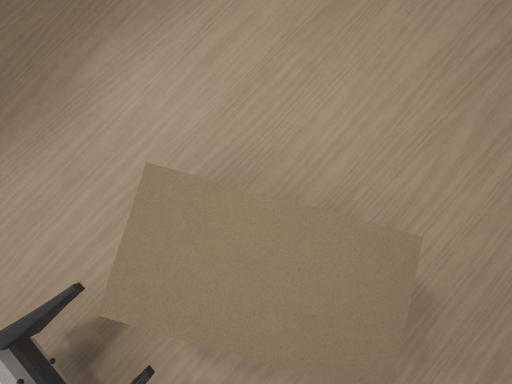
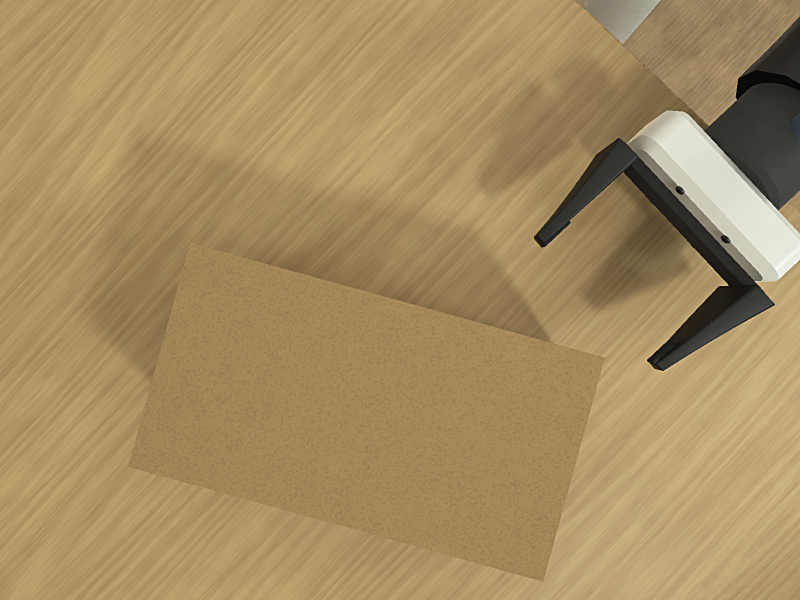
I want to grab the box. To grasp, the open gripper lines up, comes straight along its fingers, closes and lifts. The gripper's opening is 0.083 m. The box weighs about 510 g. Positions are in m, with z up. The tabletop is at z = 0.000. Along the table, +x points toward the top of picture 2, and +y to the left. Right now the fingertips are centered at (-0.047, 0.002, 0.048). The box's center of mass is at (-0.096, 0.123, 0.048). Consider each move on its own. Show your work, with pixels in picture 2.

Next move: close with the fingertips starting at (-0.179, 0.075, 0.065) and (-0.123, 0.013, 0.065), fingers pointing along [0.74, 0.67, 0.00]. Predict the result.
Open fingertips: (464, 565) and (585, 455)
Their height above the table: 0.065 m
Way in: clear.
The fingers overlap it by 0.018 m from their tips.
They meet a corner or a slope.
That's too steep for friction to hold.
Answer: It slips out as the fingers close.

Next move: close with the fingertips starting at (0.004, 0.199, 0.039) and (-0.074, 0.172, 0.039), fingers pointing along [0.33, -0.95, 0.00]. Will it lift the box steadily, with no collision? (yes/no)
Open fingertips: (233, 211) and (282, 354)
Their height above the table: 0.039 m
Way in: a finger hits the box at (183, 400).
Answer: no
